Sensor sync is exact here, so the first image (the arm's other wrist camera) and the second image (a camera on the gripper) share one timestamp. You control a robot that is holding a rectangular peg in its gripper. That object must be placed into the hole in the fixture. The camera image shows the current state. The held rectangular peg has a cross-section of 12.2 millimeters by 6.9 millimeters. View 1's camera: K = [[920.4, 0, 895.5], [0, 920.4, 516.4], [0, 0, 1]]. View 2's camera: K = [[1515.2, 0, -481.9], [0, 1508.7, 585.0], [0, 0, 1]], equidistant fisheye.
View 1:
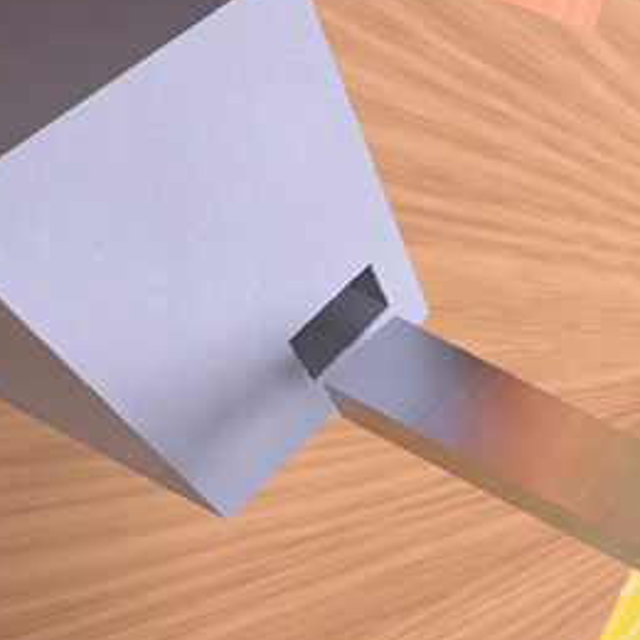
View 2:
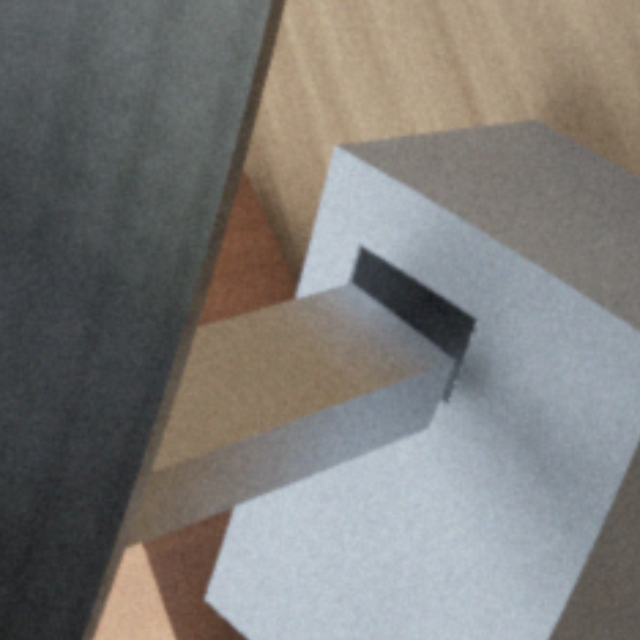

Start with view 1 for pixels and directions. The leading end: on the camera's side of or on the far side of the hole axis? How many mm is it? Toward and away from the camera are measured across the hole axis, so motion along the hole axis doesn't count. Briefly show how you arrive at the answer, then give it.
View 1: leading end at (368, 365), hole at (342, 323)
View 2: leading end at (390, 354), hole at (404, 323)
Let g be the gap along the axis, d the offset away from view 1's camera, and s the offset downward in view 1
s ≈ 3.0 mm
In view 1 it looks 4.5 mm out along the axis: 0.84 g + 0.54 d - 0.01 s = 4.5
In view 2 it looks 2.2 mm across the axis (down is positive): -0.94 d + 0.33 s = 2.2
Solving: g = 6.2 mm, d = -1.3 mm
Final answer: 1.3 mm to the camera's side

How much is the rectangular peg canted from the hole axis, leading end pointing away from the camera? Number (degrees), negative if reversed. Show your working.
Leading end at (368, 365)
30 mm back along its center line: (584, 477)
If it were straight, that would be at (586, 481)
The difference has a component of 2.8 px towards the camera
At about 2.69 px/mm, that's 2.8 / 2.69 = 1.0 mm
Its tail end leans asin(1.0 / 30) = 2° that way, so its leading end points away from the camera
Final answer: 2

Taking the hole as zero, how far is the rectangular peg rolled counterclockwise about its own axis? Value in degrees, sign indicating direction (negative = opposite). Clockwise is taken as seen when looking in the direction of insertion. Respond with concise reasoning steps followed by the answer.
Across its leading end, its midline runs from (331, 399) to (402, 332)
Matched to the hole, that would run from (332, 401) to (401, 331)
So it's rolled about 3° clockwise
Final answer: -3

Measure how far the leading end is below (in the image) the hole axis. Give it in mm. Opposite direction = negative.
3.0
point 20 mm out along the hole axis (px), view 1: (485, 399)
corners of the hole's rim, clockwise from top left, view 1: (289, 341), (370, 264), (389, 307), (314, 381)
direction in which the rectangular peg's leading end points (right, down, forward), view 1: [-0.89, -0.45, 0.04]
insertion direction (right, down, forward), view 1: [-0.88, -0.47, 0.01]
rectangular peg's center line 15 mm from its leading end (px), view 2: (277, 393)
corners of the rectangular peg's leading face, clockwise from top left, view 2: (351, 282), (455, 361), (428, 428), (329, 348)
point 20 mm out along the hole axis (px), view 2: (259, 363)
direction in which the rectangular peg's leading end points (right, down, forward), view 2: [0.92, -0.29, 0.27]
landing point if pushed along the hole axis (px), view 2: (431, 342)
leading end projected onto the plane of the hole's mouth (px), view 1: (323, 341)
